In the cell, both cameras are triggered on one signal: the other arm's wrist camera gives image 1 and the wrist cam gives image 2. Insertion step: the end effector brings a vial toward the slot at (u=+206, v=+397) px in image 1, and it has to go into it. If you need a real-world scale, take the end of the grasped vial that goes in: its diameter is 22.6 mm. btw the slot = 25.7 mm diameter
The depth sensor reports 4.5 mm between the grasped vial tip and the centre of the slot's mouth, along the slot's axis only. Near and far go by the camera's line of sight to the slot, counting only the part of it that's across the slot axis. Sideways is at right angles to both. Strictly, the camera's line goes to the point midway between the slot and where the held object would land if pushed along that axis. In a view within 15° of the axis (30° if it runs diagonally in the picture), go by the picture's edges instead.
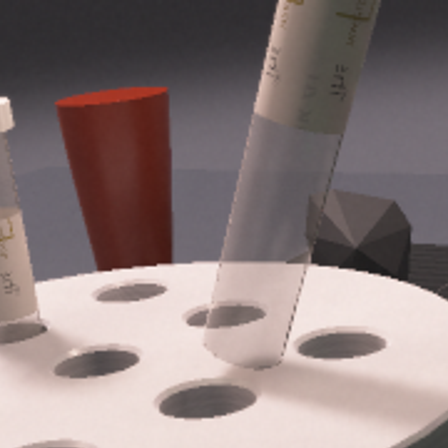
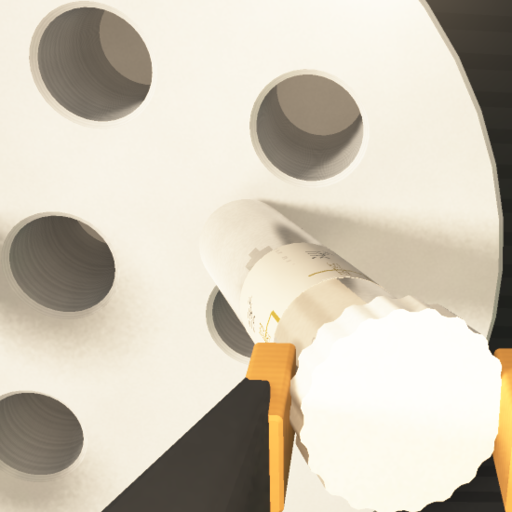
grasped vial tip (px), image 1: (241, 352)
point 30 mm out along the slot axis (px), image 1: (194, 282)
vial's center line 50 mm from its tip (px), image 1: (288, 165)
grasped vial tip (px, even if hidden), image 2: (245, 244)
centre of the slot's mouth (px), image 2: (261, 317)
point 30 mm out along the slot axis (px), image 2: (247, 368)
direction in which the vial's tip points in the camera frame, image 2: [-0.36, -0.27, 0.89]
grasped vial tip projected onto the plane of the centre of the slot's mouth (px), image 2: (247, 238)
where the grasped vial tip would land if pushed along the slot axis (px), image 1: (243, 368)
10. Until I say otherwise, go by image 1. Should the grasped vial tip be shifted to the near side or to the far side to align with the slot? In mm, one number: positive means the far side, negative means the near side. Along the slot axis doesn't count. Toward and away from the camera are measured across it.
-18.9
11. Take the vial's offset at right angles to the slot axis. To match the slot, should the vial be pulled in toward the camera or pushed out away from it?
Pulled in
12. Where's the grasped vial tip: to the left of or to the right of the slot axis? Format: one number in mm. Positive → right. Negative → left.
+10.4
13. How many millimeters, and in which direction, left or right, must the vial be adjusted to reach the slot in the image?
10.4 mm, left
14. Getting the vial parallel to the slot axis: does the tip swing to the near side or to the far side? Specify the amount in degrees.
near side, 4 degrees
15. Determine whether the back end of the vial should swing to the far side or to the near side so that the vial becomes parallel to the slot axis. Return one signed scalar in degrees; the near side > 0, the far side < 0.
-4
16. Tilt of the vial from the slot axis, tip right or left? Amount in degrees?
left, 18 degrees
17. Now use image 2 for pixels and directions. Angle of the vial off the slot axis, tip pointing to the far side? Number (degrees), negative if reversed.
+13
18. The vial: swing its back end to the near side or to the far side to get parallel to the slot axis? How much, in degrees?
far side, 13 degrees
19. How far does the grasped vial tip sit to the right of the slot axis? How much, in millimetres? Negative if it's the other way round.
-9.3
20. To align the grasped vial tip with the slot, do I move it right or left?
right
